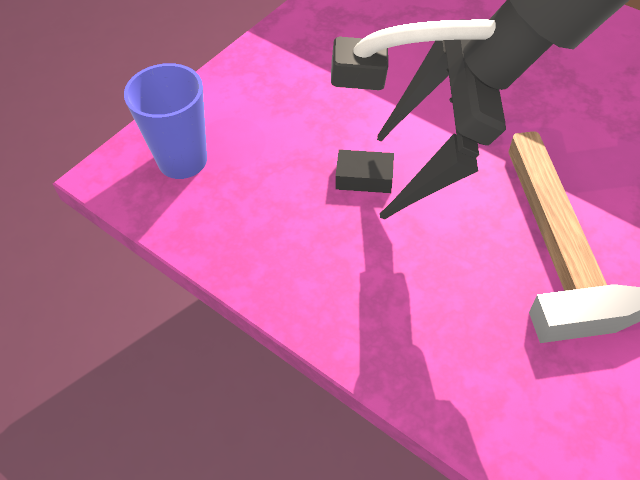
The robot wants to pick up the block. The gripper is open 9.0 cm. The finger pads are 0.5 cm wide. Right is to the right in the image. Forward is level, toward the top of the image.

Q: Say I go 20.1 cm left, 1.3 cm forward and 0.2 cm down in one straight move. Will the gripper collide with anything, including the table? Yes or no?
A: Yes
